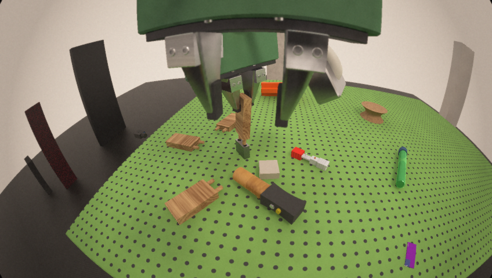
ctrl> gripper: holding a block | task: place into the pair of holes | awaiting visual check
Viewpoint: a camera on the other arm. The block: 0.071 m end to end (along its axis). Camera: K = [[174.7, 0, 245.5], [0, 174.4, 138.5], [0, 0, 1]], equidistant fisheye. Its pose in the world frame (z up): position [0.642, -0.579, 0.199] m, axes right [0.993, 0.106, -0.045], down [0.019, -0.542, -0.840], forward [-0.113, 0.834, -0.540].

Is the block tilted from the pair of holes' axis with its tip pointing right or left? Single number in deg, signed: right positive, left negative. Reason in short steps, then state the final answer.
Tip at [242, 141]
50 mm back along its center line: [243, 110]
If it were straight, that would be at [240, 111]
The difference has a component of 3.0 px right
At about 0.72 px/mm, that's 3.0 / 0.72 = 4.2 mm
Its tail end leans asin(4.2 / 50) = 5° that way, so its tip points left
Answer: -5
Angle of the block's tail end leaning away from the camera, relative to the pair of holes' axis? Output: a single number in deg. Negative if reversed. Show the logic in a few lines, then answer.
If it were straight, the block would be seen about 57° from end-on
It's seen about 59° from end-on
Its tail end leans 59 - 57 = 2° away from the camera, so its tip points towards the camera
Answer: 2
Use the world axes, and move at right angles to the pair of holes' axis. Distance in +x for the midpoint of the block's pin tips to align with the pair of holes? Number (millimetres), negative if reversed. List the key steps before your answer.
Move right ≈ -0.2 mm, along [0.99, 0.16, 0.00]
Move away from the camera ≈ 0.1 mm, along [-0.16, 0.99, 0.00]
x: -0.2 × 0.99 + 0.1 × -0.16 = -0.2 mm
Answer: -0.2
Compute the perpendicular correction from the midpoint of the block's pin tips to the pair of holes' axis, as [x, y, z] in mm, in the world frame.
[-0.2, 0.1, 0.0]
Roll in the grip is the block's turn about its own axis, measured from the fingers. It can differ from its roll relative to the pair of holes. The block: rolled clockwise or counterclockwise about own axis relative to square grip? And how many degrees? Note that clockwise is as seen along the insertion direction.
Can't tell exactly from this view: somewhere between 34° clockwise and 6° clockwise. A closer look or another angle would help.
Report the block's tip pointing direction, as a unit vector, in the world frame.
[-0.07, -0.06, -1.00]
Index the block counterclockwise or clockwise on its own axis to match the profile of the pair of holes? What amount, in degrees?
Hard to tell from this view: somewhere between 16° clockwise and 12° counterclockwise. I'd look again from closer, or from another side.
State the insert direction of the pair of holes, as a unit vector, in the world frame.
[0.00, 0.00, -1.00]
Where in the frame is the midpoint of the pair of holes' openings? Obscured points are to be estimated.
[242, 142]
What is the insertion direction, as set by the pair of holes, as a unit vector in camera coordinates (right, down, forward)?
[0.05, 0.84, 0.54]
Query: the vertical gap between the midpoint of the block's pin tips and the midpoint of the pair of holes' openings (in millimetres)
1.9 mm
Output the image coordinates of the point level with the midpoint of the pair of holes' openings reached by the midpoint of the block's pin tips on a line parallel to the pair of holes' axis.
[242, 142]
